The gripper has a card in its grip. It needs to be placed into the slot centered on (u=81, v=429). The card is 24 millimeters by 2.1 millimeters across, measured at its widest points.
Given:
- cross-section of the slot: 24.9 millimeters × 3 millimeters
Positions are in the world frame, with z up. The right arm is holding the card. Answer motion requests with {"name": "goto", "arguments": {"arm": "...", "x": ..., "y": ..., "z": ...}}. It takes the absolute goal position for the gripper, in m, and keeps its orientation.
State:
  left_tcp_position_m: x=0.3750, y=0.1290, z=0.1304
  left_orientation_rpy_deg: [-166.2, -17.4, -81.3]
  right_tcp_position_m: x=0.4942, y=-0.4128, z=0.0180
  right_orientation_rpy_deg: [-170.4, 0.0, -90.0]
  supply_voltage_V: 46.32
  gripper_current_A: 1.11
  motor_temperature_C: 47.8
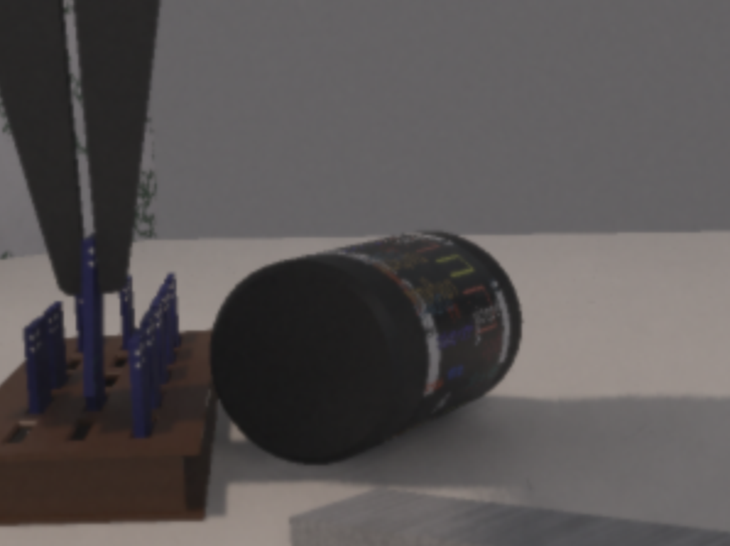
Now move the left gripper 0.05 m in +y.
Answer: {"name": "goto", "arguments": {"arm": "left", "x": 0.3750, "y": 0.1790, "z": 0.1304}}
